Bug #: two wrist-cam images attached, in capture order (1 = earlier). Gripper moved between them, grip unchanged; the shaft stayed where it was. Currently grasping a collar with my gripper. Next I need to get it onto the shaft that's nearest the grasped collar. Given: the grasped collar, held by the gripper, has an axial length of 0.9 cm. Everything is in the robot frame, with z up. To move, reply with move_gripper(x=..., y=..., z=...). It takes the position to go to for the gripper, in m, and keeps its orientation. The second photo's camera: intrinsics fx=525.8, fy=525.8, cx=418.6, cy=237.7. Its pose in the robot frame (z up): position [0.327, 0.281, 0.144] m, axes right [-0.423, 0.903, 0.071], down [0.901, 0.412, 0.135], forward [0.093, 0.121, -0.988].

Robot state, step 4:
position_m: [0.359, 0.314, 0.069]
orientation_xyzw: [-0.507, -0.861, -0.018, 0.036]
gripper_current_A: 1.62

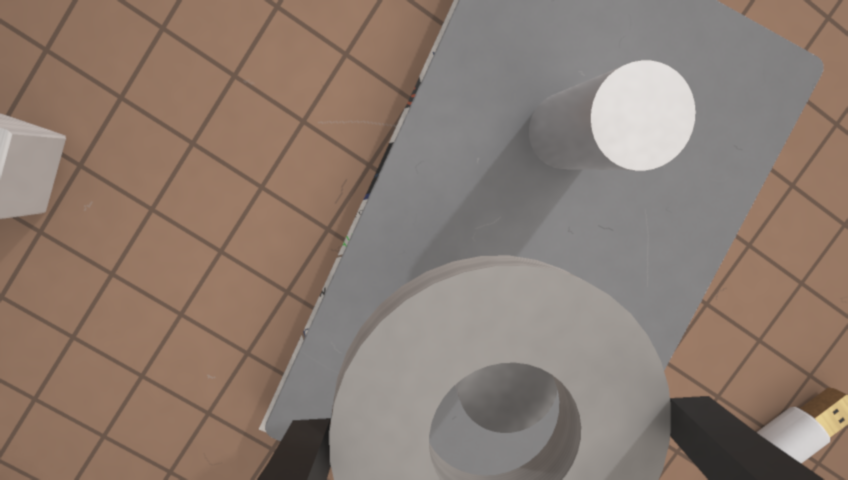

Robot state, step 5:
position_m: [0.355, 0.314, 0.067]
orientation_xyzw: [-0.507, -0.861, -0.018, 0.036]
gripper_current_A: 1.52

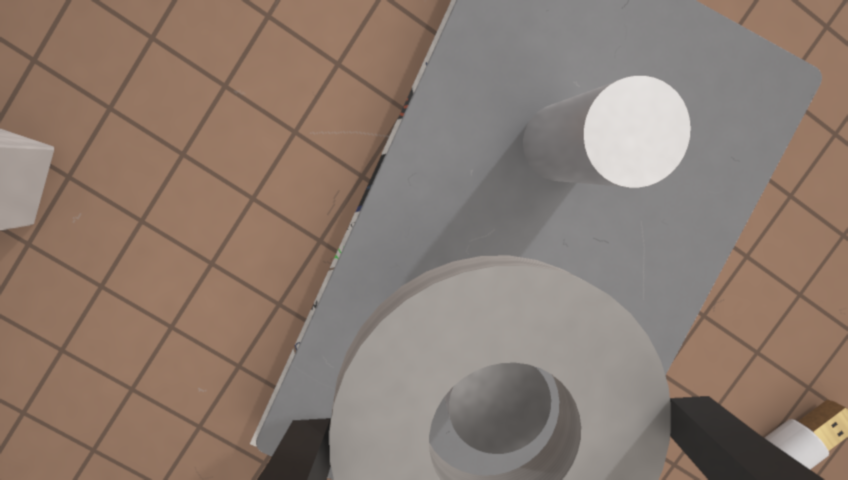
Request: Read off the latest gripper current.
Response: 1.52 A

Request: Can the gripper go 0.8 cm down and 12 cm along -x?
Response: move_gripper(x=0.235, y=0.314, z=0.059)
